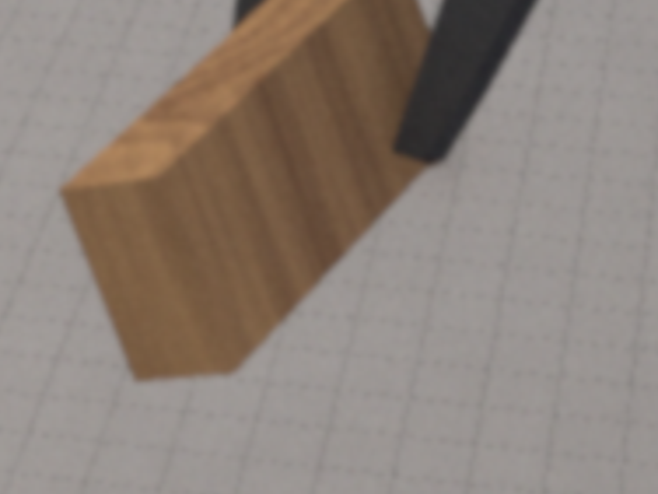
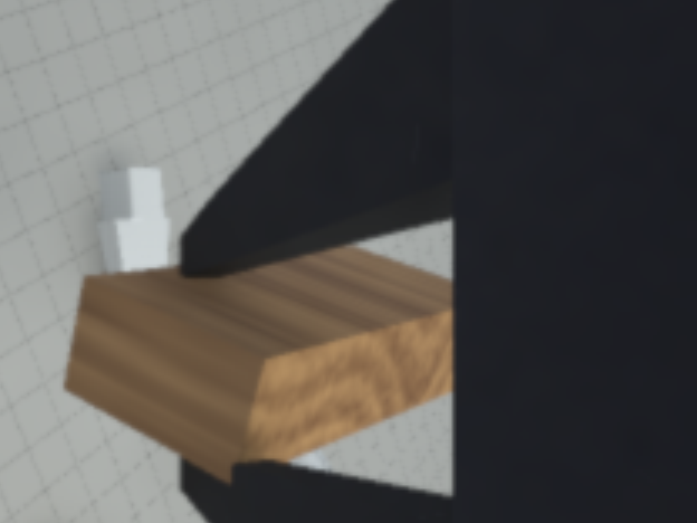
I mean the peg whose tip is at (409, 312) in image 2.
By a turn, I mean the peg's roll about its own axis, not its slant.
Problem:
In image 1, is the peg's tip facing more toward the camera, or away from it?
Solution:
toward
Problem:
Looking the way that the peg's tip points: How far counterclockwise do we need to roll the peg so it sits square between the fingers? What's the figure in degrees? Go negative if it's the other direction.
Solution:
23
